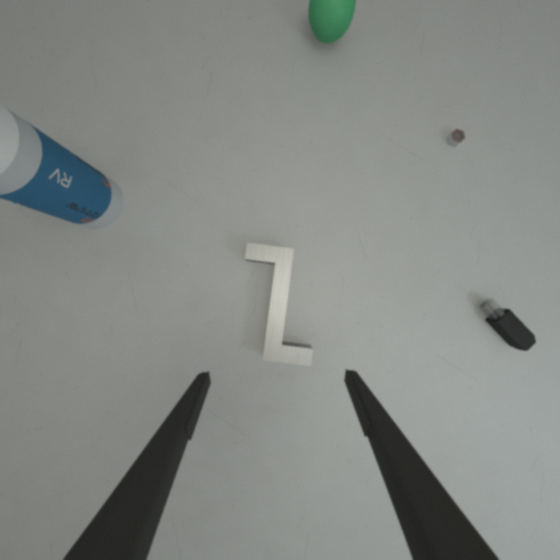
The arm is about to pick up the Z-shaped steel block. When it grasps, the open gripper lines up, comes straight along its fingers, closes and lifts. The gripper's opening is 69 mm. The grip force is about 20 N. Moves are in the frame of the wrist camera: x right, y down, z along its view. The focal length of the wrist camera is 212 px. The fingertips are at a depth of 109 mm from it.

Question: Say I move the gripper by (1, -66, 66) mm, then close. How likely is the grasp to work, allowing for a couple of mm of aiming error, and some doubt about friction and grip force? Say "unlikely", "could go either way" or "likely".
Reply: unlikely
